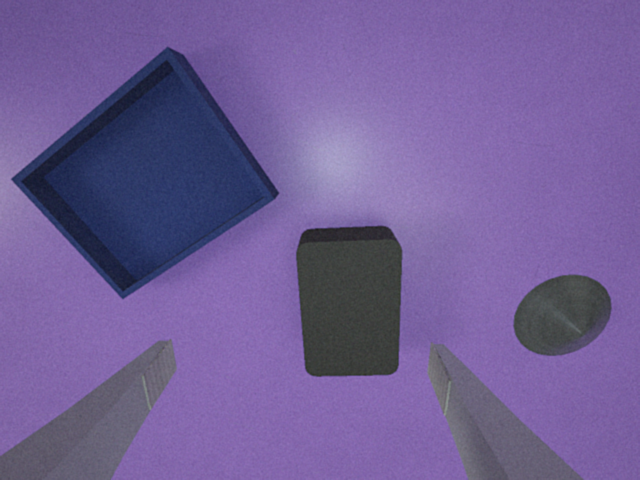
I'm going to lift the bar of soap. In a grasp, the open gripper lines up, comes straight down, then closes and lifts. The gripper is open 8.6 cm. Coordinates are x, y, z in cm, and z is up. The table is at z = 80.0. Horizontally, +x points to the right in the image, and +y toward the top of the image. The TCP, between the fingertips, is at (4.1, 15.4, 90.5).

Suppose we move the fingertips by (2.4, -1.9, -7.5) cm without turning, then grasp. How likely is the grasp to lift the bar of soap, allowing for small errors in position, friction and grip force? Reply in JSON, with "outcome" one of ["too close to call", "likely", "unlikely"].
{"outcome": "unlikely"}
